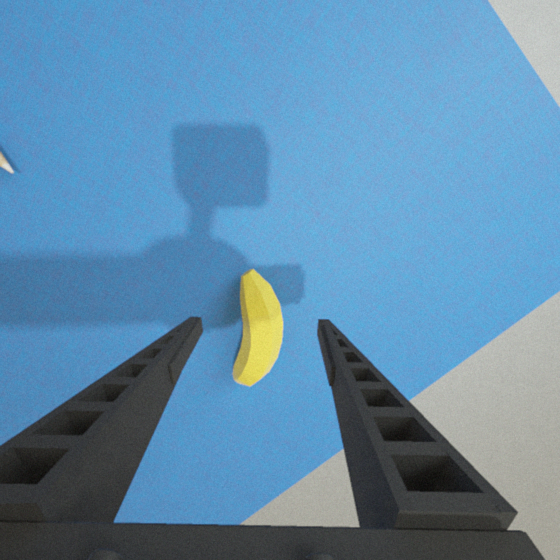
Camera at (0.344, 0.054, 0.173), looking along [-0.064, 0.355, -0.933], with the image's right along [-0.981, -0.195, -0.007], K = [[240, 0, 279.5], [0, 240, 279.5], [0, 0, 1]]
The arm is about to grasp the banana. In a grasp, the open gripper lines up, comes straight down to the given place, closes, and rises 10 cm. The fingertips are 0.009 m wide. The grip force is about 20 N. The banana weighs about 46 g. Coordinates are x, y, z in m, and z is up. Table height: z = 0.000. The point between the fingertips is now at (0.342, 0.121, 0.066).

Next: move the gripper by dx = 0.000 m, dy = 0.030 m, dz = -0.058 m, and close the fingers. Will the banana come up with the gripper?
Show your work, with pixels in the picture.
Open fingertips: (222, 317) and (297, 318)
Their height above the table: 0.008 m
Way in: clear.
The fingers overlap it by 0.018 m from their tips.
Width at the pads: 0.031 m
Once gripped, the pads press on it head-on.
Weight: about 46 g
Center of mass: (257, 337), 0.015 m horizontally from the middle of where it's gripped
The pads can hold that.
Answer: Yes.

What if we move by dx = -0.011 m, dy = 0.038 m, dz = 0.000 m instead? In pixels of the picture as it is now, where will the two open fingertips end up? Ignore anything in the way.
(215, 384) and (318, 386)

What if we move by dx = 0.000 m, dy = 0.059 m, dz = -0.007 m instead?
(198, 397) and (292, 399)

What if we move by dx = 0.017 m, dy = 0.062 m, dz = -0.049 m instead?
(193, 354) and (267, 355)
